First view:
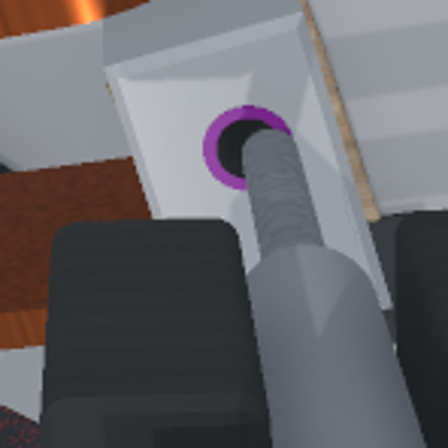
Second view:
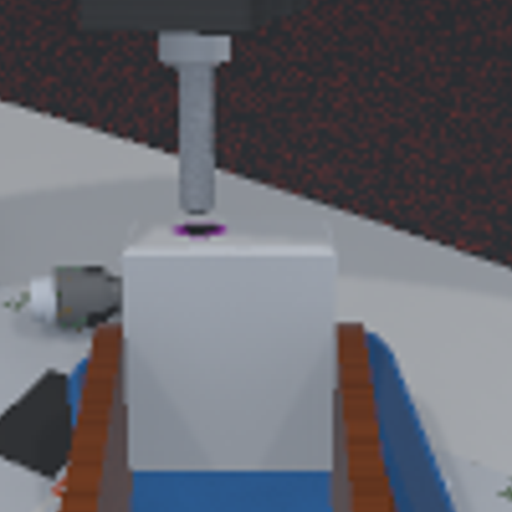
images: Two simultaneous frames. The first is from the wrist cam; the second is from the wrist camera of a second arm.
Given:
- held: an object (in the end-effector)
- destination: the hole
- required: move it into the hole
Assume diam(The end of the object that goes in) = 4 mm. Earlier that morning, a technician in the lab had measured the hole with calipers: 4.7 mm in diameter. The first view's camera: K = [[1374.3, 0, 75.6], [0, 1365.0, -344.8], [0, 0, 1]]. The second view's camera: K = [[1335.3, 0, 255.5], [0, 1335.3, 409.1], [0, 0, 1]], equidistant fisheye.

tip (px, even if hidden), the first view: (269, 151)
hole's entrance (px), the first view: (248, 148)
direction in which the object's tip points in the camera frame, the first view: [0.02, -0.15, 0.99]
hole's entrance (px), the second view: (200, 230)
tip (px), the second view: (197, 211)
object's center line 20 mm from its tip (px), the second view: (195, 42)
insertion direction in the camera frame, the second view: [0.00, 0.92, 0.38]
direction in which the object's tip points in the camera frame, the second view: [0.00, 0.92, 0.38]
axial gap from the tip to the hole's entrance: 1.9 mm
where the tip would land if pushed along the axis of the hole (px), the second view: (197, 226)
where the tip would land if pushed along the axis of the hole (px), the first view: (266, 138)

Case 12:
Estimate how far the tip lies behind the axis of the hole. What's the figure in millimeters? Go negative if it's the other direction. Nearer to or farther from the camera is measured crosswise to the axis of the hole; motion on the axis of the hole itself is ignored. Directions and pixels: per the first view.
-0.5

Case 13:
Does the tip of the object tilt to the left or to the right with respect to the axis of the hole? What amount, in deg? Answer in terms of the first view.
0°

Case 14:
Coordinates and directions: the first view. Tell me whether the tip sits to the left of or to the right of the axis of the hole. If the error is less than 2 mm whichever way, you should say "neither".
neither

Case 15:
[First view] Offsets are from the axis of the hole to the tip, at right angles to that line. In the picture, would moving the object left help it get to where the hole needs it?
Yes
